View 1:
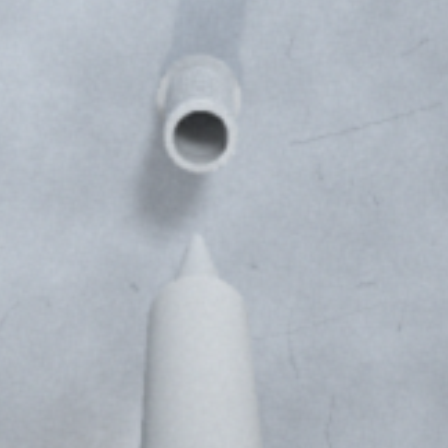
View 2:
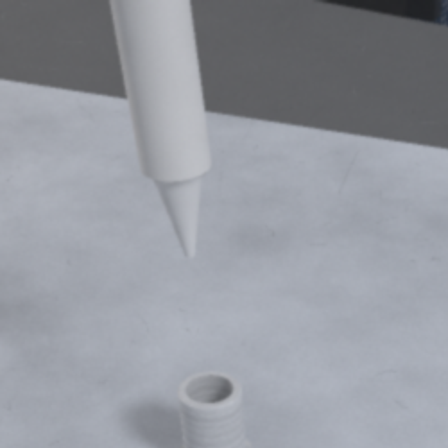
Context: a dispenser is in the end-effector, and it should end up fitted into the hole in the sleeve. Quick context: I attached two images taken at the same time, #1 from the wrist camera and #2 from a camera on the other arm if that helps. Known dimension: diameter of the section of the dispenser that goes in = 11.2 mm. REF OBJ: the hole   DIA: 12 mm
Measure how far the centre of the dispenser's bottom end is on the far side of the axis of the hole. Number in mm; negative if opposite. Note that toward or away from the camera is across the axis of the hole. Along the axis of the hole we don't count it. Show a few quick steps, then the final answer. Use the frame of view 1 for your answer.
View 1: tip at (196,239), hole at (200,137)
View 2: tip at (189,255), hole at (209,388)
Let g be the gap along the axis, d the offset away from view 1's camera, and s the offset to the right in view 1
s ≈ -1.5 mm
In view 1 it looks 16.8 mm out along the axis: 0.39 g + 0.92 d + 0.01 s = 16.8
In view 2 it looks 30.8 mm out along the axis: 0.81 g + 0.32 d - 0.49 s = 30.8
Solving: g = 35.9 mm, d = 3.1 mm
Answer: +3.1
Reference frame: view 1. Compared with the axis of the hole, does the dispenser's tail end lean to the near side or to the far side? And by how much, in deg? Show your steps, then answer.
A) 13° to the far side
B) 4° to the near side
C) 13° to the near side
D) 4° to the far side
Tip at (196,239)
30 mm back along its center line: (199,362)
If it were straight, that would be at (199,349)
The difference has a component of 12.6 px to the far side
At about 6.68 px/mm, that's 12.6 / 6.68 = 1.9 mm
Its tail end leans asin(1.9 / 30) = 4° that way, so its tip points to the near side
Answer: D
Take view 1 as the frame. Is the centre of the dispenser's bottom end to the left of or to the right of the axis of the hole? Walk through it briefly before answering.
Tip at (196,239), hole at (200,137)
Gap along the axis ≈ 36.0 mm
Pushed straight in, it lands at (194,150)
Its miss has a component of 7.3 px left
Scale that way ≈ 4.71 px/mm
Offset = 7.3 / 4.71 = 1.5 mm
Answer: left
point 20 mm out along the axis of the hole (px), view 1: (202,180)
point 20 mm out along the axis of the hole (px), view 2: (203,320)
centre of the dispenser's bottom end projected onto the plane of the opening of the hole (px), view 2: (202,382)
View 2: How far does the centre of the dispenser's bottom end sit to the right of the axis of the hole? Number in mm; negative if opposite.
-1.6
